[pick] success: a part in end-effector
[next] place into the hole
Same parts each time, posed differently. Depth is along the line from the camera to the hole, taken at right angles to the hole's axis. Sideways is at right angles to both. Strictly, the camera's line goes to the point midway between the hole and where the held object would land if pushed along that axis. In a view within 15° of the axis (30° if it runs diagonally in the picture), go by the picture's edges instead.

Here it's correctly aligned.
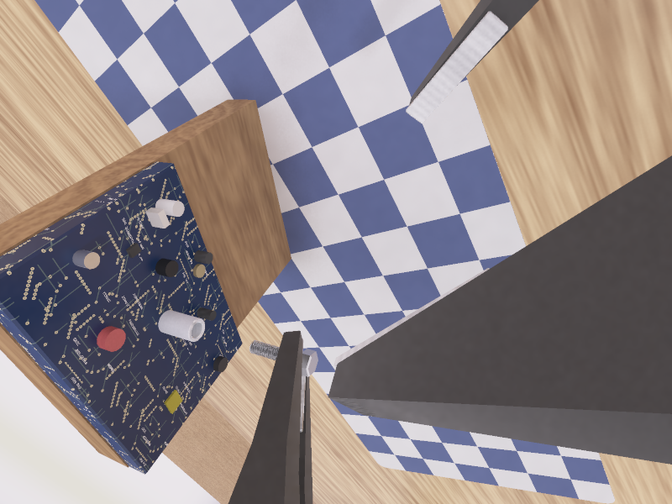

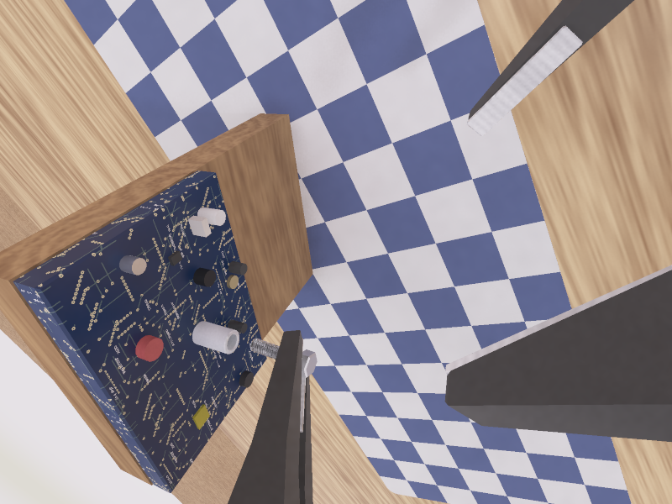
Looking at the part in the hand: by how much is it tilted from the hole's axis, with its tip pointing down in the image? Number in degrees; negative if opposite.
-3

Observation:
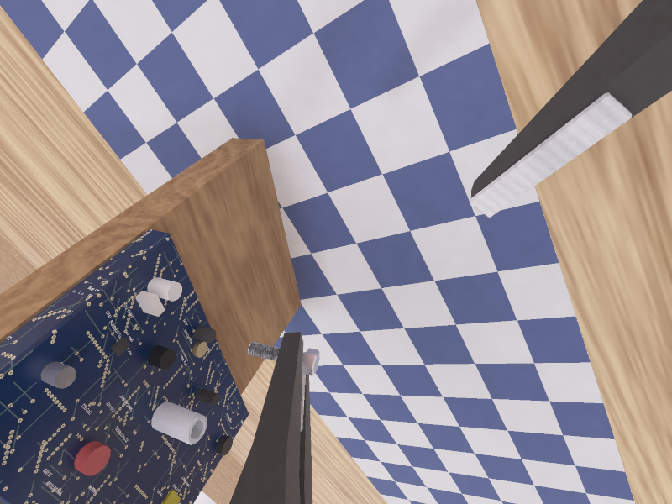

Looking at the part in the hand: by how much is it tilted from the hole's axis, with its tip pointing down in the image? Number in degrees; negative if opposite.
+5
